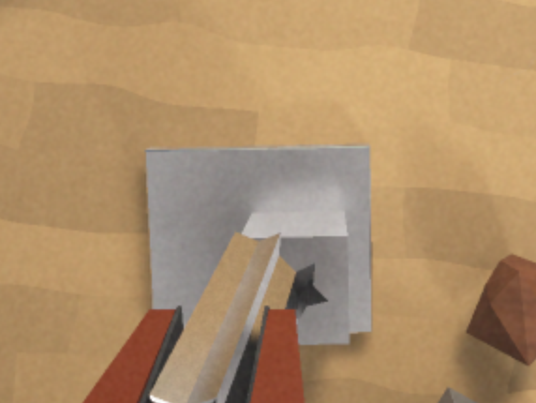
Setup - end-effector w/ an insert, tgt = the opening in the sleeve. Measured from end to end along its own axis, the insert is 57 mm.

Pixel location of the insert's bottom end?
(259, 260)

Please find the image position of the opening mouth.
(294, 291)

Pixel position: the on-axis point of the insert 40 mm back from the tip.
(214, 368)

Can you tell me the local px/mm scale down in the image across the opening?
4.2

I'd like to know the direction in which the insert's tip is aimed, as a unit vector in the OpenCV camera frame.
[0.07, -0.31, 0.95]

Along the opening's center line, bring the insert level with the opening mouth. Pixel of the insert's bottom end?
(266, 239)

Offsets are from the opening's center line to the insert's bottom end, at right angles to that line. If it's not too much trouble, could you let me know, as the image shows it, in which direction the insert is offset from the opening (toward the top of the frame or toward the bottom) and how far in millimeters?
Toward the top of the frame, 12 mm

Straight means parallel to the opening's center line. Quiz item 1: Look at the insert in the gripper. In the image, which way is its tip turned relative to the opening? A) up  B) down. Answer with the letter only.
A

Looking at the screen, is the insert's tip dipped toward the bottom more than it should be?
No

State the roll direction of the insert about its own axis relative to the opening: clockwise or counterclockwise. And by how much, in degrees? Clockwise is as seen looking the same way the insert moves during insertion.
Clockwise, 1 deg

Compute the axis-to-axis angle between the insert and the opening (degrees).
13 deg

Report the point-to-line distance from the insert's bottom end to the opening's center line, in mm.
14 mm
